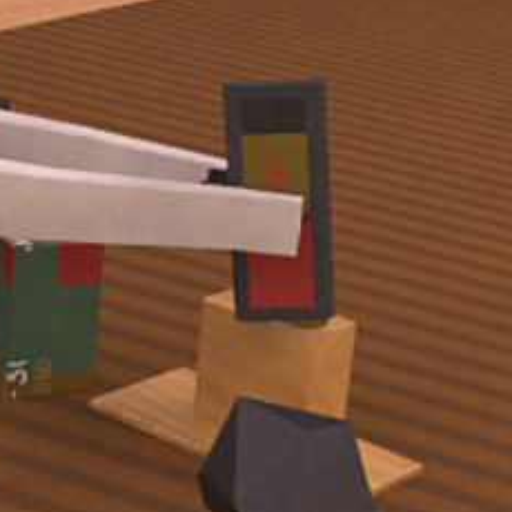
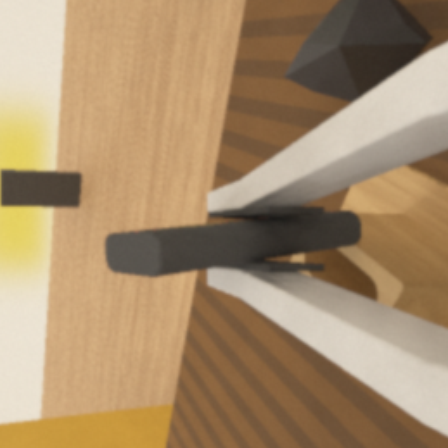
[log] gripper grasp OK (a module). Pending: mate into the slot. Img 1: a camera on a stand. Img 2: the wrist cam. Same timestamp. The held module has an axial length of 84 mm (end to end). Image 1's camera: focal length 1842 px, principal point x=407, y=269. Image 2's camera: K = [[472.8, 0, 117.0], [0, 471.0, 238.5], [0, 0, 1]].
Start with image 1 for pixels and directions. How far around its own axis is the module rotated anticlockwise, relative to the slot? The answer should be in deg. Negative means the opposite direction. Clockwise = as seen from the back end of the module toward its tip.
31
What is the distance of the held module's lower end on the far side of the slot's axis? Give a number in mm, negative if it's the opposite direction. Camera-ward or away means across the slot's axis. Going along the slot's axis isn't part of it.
-18
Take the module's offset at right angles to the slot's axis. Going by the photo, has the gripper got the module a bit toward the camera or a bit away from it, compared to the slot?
A bit toward the camera, 18 mm.
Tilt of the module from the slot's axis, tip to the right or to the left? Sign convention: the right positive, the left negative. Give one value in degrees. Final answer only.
9
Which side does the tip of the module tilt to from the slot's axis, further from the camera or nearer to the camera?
Nearer
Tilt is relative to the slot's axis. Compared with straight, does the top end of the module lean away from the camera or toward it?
away
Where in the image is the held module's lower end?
x=285, y=316
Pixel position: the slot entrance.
x=279, y=310
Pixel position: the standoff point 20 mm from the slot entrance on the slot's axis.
x=285, y=259
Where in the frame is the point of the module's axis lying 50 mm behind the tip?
x=278, y=177
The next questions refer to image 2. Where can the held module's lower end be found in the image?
x=320, y=229
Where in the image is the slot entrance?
x=337, y=274
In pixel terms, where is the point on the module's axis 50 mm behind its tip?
x=216, y=242
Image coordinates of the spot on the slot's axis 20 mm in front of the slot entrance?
x=292, y=276
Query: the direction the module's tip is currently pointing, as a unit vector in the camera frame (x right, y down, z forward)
[0.89, -0.10, 0.45]
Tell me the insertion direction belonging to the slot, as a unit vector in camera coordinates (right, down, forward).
[0.96, 0.00, 0.30]
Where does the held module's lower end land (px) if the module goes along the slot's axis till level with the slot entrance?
x=330, y=229
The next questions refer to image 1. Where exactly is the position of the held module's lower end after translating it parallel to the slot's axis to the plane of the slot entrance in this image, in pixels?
x=284, y=328
